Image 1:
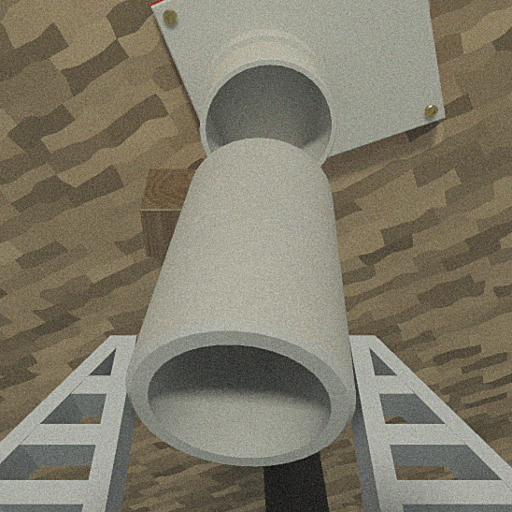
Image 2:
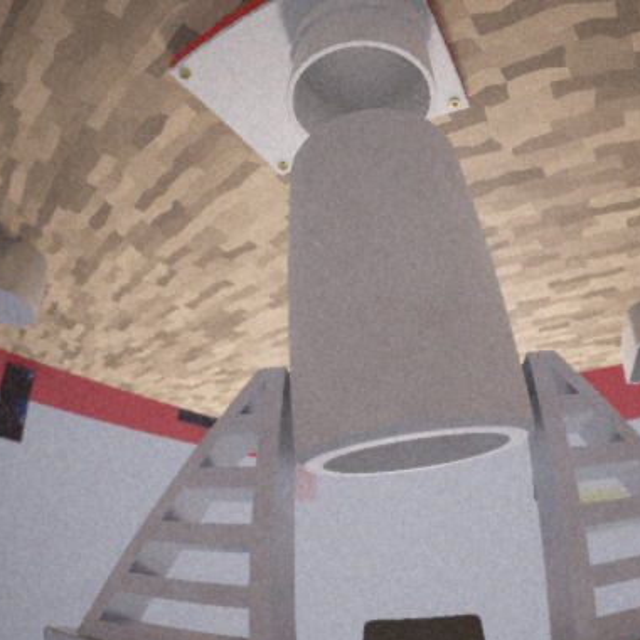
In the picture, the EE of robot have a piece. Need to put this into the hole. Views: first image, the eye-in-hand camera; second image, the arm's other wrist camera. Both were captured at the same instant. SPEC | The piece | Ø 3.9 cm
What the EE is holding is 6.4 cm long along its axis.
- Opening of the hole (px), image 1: (268,130)
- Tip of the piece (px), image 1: (259,205)
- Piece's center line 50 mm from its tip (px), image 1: (245,343)
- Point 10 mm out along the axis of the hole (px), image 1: (269,141)
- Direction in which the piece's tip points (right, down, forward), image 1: [0.08, -0.60, 0.80]
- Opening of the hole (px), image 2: (361,102)
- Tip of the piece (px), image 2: (374,177)
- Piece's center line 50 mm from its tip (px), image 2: (405,375)
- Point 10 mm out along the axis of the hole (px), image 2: (361,121)
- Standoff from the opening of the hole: 41 mm
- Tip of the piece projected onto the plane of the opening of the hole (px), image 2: (372,85)
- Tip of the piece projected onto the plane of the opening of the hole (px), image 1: (256,147)
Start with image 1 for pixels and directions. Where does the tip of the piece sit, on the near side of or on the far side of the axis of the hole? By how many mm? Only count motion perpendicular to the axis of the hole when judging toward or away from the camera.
Far side, 6 mm
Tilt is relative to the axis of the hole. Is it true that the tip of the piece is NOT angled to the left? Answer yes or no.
yes
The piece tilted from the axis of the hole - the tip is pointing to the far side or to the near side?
Near side
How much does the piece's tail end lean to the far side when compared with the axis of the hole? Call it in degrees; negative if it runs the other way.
3
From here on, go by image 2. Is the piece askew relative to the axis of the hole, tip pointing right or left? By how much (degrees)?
Left, 4 degrees
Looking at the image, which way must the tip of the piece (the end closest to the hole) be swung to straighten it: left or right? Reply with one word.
right
